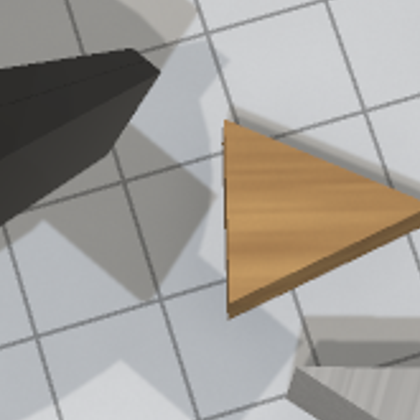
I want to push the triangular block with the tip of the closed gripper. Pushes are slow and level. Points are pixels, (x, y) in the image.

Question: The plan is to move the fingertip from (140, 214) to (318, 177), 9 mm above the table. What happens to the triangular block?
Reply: It slides, and turns clockwise by about 40° (seen from above).
